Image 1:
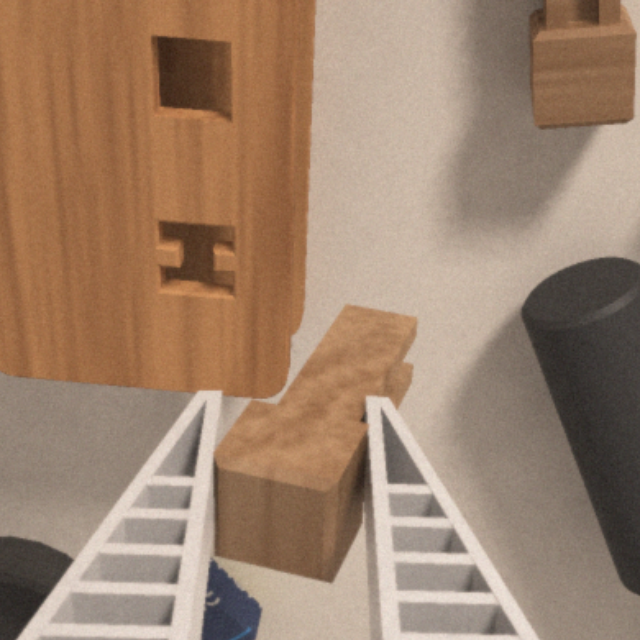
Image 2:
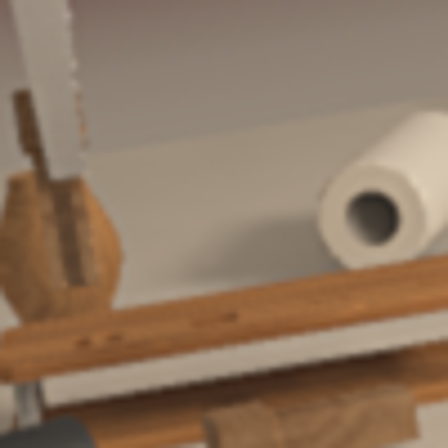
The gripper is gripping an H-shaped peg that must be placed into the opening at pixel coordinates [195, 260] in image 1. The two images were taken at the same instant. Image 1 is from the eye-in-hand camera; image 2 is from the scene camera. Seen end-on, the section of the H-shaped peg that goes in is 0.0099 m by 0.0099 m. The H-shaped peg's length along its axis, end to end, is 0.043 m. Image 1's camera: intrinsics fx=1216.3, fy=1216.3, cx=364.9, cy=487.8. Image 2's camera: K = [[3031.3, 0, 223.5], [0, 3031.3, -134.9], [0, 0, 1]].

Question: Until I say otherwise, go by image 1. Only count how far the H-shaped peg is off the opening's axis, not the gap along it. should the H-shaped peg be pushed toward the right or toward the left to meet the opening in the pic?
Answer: toward the left
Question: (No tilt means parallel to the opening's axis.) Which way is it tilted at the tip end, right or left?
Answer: right
